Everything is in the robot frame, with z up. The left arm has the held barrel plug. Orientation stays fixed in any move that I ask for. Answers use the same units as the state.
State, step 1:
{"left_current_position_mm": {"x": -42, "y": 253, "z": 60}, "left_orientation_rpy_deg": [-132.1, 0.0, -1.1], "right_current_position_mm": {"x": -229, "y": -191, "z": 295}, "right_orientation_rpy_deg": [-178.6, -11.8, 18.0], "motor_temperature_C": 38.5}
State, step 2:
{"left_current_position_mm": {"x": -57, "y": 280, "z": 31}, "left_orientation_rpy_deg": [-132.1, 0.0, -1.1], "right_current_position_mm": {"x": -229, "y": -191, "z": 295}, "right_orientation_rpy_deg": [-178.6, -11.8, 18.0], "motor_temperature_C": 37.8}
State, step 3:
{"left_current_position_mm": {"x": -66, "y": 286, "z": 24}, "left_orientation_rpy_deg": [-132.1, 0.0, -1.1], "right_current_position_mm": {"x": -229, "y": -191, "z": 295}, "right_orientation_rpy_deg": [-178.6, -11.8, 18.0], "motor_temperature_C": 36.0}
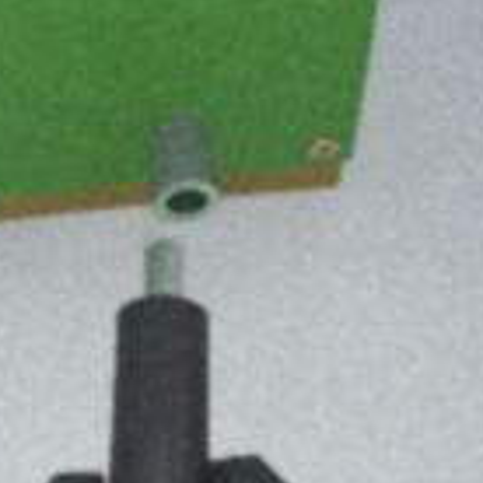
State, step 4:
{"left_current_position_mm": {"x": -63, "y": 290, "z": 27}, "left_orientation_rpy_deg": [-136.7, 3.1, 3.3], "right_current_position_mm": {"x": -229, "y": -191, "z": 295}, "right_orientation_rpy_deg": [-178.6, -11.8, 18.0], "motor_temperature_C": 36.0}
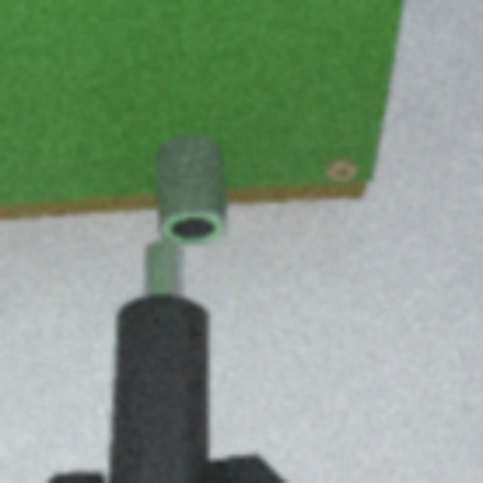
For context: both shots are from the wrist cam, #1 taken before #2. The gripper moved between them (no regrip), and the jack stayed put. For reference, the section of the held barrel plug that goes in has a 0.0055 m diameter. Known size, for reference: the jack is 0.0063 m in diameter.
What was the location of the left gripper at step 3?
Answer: {"x": -66, "y": 286, "z": 24}
